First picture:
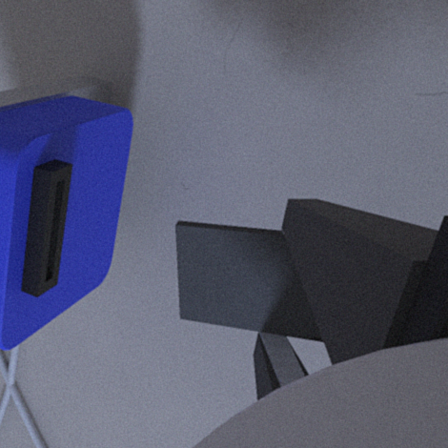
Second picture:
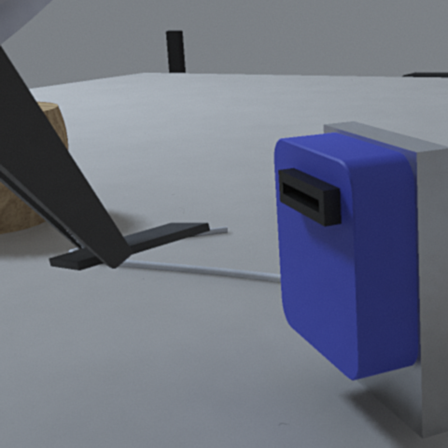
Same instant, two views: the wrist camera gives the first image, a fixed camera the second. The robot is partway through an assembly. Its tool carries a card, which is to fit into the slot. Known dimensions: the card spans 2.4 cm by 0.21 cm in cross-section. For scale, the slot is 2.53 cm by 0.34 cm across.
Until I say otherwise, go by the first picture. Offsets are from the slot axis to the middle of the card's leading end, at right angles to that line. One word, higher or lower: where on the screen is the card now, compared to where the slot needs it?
higher
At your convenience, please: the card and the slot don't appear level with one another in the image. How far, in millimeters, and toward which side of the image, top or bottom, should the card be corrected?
Toward the bottom, 0.7 mm
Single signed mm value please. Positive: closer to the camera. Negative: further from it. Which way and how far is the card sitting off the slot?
-3.9
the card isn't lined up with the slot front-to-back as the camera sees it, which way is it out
back, away from the camera
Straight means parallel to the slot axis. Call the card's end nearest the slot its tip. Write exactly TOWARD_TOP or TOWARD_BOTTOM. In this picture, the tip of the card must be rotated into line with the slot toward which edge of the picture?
TOWARD_TOP
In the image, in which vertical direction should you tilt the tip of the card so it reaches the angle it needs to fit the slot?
Up
